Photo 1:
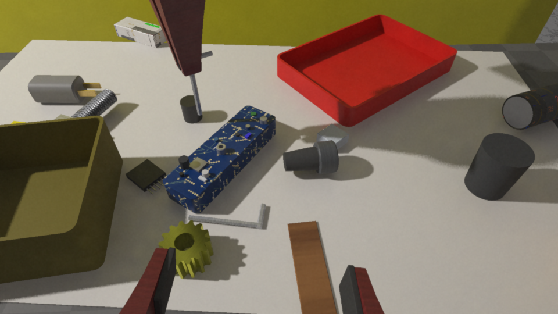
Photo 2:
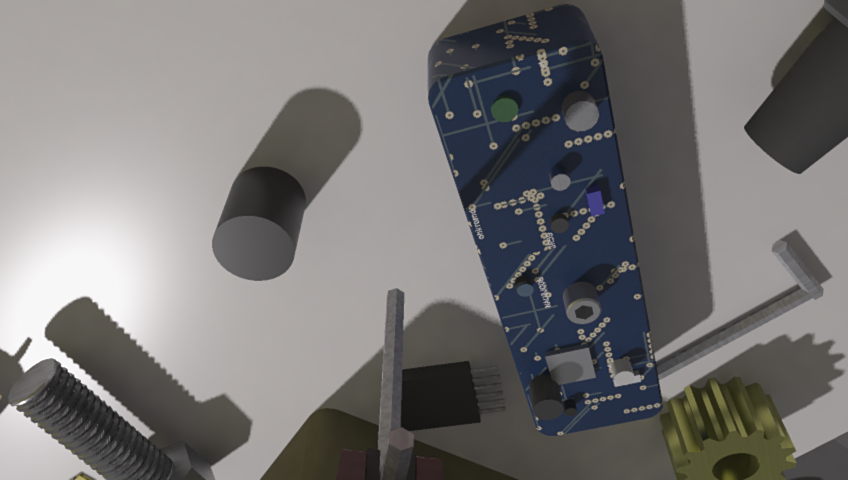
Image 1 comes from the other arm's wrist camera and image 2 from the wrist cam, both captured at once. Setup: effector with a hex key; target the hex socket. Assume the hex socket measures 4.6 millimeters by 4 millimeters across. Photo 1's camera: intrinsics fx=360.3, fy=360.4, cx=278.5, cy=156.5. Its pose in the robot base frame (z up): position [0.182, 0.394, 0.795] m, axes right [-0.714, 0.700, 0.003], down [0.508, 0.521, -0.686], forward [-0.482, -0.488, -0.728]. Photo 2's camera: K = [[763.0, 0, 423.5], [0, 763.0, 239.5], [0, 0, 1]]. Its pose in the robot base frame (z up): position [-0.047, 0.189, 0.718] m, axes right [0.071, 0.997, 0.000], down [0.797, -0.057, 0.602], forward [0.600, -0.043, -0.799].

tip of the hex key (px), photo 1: (200, 114)
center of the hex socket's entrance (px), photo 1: (220, 146)
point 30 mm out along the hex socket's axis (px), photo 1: (216, 117)
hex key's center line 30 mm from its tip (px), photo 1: (194, 85)
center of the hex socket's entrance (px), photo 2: (584, 312)
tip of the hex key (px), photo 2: (395, 294)
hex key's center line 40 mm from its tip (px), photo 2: (388, 444)
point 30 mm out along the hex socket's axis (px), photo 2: (610, 417)
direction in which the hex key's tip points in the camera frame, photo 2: [0.00, -0.60, 0.80]
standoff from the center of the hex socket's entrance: 2.3 mm
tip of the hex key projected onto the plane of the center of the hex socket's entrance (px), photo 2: (395, 287)
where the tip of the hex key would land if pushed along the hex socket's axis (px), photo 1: (200, 116)
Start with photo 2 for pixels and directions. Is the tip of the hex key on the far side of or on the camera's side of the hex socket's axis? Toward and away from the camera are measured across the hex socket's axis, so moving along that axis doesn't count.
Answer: camera's side
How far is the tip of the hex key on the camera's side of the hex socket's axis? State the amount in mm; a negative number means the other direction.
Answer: 12.9
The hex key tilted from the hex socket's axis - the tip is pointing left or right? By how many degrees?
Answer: 0.0°
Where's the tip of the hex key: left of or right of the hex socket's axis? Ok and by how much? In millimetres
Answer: left, 41.0 mm
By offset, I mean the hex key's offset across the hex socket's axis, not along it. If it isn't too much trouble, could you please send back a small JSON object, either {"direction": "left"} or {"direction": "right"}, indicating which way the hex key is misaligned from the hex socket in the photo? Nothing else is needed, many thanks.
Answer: {"direction": "left"}
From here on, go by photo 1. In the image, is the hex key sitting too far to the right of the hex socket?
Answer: No
